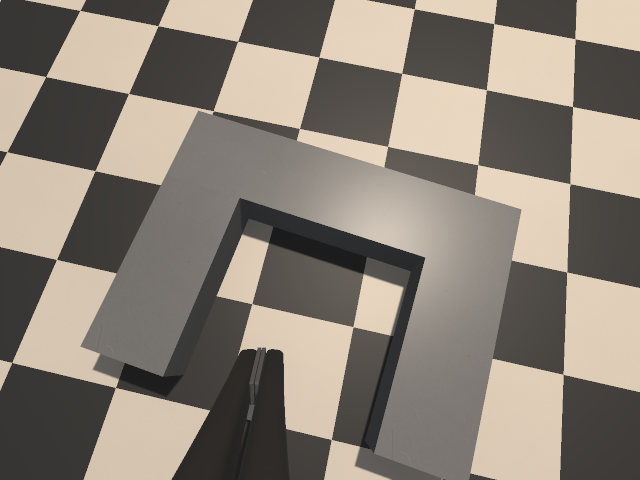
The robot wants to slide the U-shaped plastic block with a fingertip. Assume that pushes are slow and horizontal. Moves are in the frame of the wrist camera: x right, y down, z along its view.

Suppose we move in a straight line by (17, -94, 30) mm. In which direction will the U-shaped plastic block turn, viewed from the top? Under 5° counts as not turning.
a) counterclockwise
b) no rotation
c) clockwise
c

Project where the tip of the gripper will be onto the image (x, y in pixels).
(314, 108)

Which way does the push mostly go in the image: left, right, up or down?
up

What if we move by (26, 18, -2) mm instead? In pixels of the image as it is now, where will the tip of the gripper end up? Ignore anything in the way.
(338, 413)
